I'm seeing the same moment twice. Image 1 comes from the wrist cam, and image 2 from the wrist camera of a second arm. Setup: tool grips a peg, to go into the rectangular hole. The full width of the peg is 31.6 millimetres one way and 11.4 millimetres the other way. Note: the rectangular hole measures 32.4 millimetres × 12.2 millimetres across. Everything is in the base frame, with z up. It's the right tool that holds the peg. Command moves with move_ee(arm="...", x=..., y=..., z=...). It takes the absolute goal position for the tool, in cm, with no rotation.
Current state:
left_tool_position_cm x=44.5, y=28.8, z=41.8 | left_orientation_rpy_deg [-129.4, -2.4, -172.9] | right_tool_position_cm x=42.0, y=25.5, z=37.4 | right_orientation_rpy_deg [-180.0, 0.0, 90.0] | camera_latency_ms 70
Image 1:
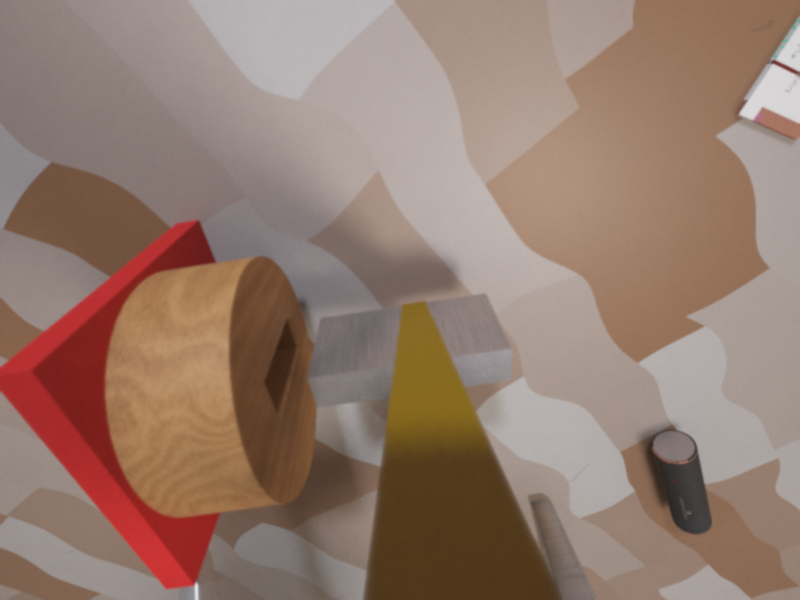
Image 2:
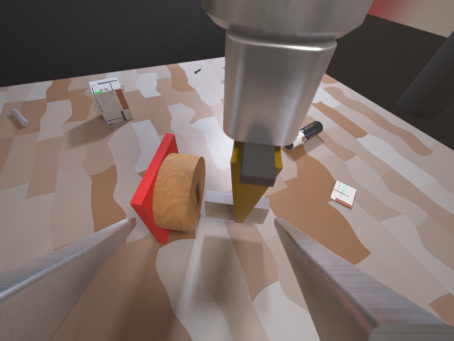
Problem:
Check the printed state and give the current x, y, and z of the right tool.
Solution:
x=42.0, y=25.5, z=37.4
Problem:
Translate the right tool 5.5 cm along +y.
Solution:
move_ee(arm="right", x=42.0, y=31.0, z=37.4)
